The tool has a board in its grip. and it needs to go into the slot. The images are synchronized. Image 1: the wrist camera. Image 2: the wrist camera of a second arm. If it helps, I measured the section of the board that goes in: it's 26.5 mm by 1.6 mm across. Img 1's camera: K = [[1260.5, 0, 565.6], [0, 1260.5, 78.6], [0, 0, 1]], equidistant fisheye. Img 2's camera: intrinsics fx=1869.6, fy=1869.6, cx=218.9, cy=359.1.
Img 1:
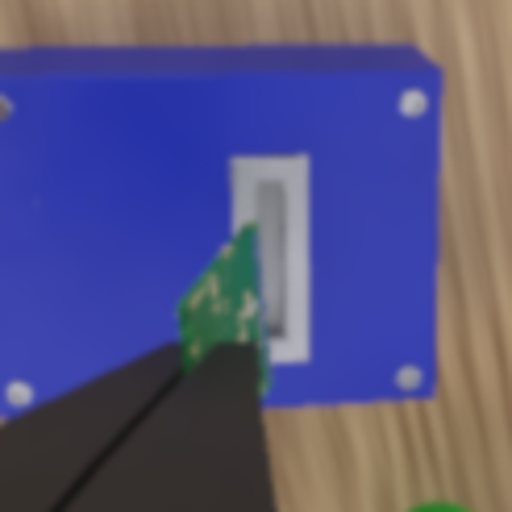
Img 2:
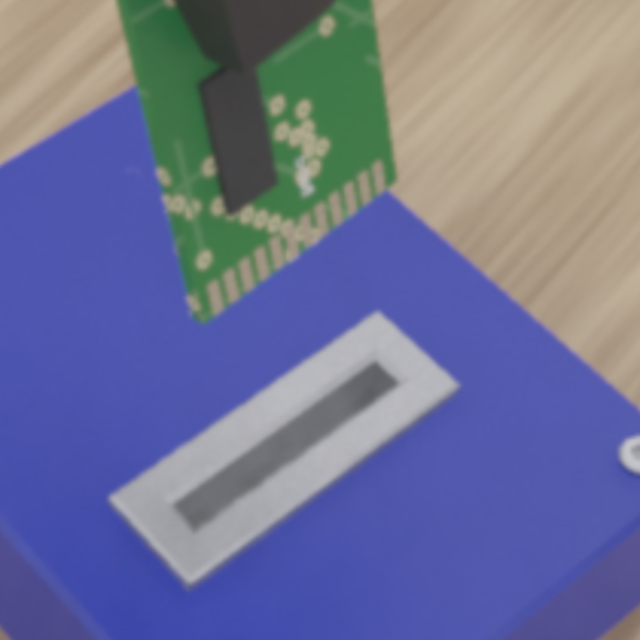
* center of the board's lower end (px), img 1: (260, 301)
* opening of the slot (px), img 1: (272, 264)
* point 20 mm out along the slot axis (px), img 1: (282, 305)
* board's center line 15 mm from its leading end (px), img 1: (236, 338)
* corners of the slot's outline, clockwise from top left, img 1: (259, 184), (282, 184), (284, 339), (263, 340)
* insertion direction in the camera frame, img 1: [-0.30, -0.19, 0.93]
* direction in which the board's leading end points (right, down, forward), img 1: [0.00, -0.18, 0.98]
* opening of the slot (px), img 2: (288, 438)
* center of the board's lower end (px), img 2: (298, 249)
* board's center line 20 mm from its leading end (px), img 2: (265, 73)
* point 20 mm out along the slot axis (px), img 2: (299, 326)
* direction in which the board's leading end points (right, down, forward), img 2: [0.17, 0.74, 0.65]
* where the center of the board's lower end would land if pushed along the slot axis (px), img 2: (285, 399)
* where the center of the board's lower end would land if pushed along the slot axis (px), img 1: (249, 248)

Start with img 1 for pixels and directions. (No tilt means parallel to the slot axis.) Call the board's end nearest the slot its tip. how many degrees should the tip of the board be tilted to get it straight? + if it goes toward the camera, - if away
+4°

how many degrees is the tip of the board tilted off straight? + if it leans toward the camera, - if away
-4°

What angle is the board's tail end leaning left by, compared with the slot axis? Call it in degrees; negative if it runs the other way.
+17

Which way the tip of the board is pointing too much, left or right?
It points too much to the right.

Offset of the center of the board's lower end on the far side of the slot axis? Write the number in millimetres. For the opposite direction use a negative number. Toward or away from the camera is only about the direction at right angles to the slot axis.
-3.7

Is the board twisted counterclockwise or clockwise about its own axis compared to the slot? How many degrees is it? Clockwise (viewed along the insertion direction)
counterclockwise, 4°

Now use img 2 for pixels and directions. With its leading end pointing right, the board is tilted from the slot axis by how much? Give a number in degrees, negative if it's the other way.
+12

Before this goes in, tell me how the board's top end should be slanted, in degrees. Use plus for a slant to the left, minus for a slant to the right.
-12°
